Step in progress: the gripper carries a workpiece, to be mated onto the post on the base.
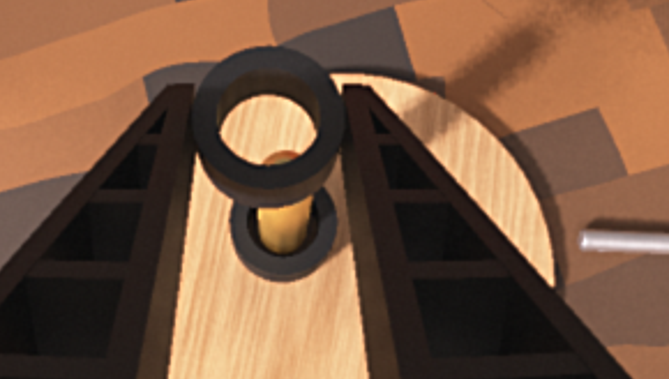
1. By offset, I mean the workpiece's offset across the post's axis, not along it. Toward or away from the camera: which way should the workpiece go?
Toward the camera

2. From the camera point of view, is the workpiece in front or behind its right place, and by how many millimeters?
Behind, 1.8 mm

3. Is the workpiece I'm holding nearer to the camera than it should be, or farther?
It's farther than it should be.

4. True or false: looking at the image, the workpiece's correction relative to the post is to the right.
True

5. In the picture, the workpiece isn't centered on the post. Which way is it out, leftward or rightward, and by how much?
Leftward, 3.2 mm
